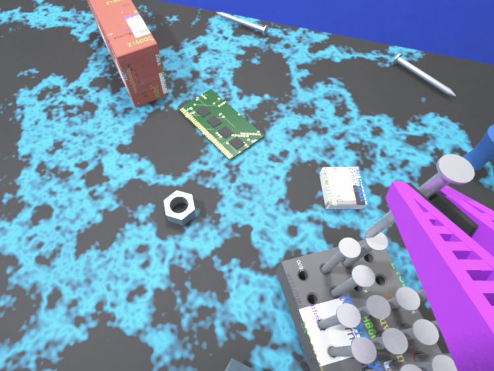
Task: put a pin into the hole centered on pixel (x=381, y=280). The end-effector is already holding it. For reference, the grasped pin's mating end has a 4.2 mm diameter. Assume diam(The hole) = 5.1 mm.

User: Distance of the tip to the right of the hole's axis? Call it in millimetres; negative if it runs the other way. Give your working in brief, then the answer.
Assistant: Tip at (364, 237), hole at (381, 280)
Gap along the axis ≈ 39.5 mm
Pushed straight in, it lands at (336, 262)
Its miss has a component of 41.0 px to the left
Scale that way ≈ 1.88 px/mm
Offset = 41.0 / 1.88 = 21.8 mm
Answer: -21.8

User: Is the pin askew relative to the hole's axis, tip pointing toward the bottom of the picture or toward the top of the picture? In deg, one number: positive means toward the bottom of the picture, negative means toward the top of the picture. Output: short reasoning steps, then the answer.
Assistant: Tip at (364, 237)
50 mm back along its center line: (440, 180)
If it were straight, that would be at (431, 178)
The difference has a component of 1.7 px toward the bottom of the picture
At about 3.16 px/mm, that's 1.7 / 3.16 = 0.5 mm
Its back end leans asin(0.5 / 50) = 1° that way, so its tip points toward the top of the picture
Answer: -1

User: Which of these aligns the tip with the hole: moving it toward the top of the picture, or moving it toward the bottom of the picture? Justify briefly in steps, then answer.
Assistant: Tip at (364, 237), hole at (381, 280)
Gap along the axis ≈ 39.5 mm
Pushed straight in, it lands at (336, 262)
Its miss has a component of 18.2 px toward the top of the picture
Scale that way ≈ 1.88 px/mm
Offset = 18.2 / 1.88 = 9.7 mm
Answer: down

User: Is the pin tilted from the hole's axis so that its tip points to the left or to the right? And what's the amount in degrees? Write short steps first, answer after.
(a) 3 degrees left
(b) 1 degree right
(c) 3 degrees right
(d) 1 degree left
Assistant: Tip at (364, 237)
50 mm back along its center line: (440, 180)
If it were straight, that would be at (431, 178)
The difference has a component of 8.3 px to the right
At about 3.53 px/mm, that's 8.3 / 3.53 = 2.4 mm
Its back end leans asin(2.4 / 50) = 3° that way, so its tip points to the left
Answer: a
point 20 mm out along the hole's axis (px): (399, 270)
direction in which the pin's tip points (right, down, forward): [0.00, 0.45, 0.89]
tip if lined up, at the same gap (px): (422, 258)
